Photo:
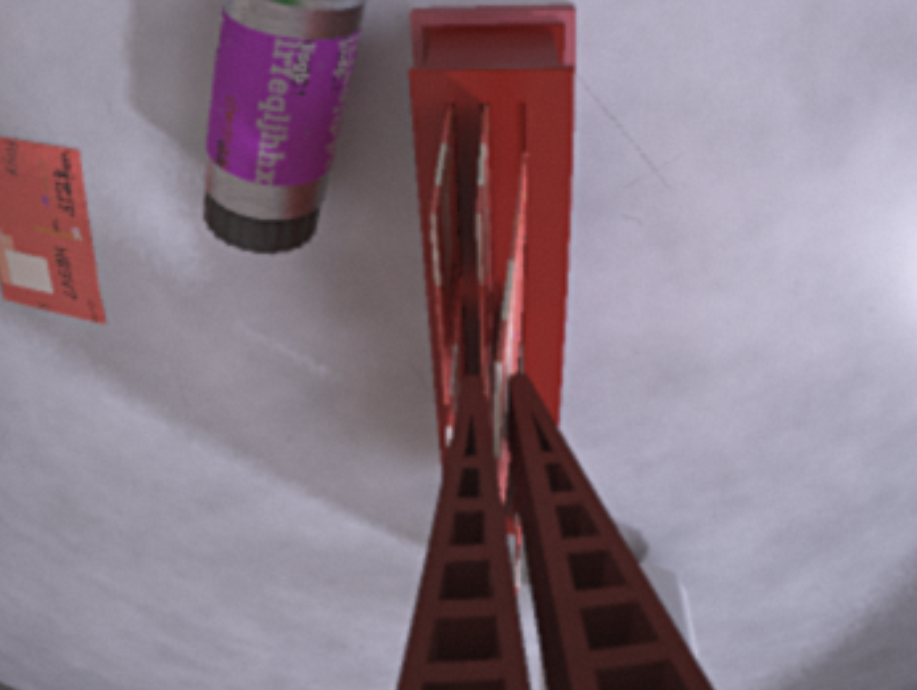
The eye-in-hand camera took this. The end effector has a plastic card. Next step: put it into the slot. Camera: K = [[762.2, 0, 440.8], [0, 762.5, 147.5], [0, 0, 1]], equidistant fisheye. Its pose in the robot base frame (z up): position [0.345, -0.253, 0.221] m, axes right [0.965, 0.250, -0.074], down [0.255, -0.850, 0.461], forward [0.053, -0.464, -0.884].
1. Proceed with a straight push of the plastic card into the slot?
No. Swing the plastic card's rear end 3 degrees right and 8 degrees away from the camera, pivoting on its tip. Shift the plastic card 4.0 mm towards the camera. Then push it straight in.
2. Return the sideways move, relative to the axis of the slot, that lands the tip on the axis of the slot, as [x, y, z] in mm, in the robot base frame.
[-1.1, 3.9, 0.0]
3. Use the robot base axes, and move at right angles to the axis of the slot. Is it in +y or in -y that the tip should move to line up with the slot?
+y
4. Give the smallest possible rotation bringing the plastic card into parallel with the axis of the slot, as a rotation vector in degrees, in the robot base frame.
[7, 6, 0]
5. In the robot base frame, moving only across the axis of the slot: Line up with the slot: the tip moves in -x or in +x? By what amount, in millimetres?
1.1 mm -x
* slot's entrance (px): (521, 195)
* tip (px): (521, 253)
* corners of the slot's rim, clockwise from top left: (518, 108), (523, 107), (523, 272), (518, 272)
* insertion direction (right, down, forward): [0.07, -0.46, 0.88]
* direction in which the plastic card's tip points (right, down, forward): [0.14, -0.33, 0.93]
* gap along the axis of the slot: 21.1 mm
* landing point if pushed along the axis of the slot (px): (520, 208)
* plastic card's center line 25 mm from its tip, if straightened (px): (523, 317)
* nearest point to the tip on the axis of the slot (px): (522, 239)
